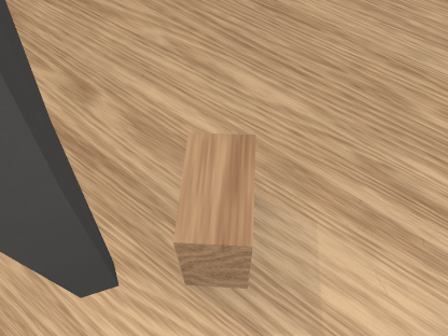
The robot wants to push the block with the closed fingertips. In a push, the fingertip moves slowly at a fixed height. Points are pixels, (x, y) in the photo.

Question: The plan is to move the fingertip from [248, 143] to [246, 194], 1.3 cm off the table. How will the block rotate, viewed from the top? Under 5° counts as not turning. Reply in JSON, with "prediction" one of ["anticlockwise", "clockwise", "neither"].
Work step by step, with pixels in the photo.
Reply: In the photo, it goes mostly down.
The center of mass is at [219, 213]. Projected to the push's height, it's at [219, 224].
The push's line passes right of the center of mass.
Pushing down, right of the center of mass, turns it clockwise.
Answer: {"prediction": "clockwise"}
